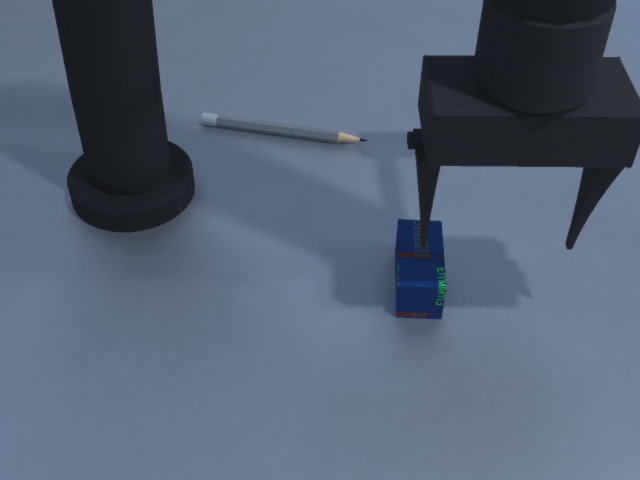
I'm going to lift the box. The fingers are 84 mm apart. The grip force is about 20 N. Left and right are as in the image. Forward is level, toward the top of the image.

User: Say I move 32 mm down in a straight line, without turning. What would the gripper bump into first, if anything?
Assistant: The box
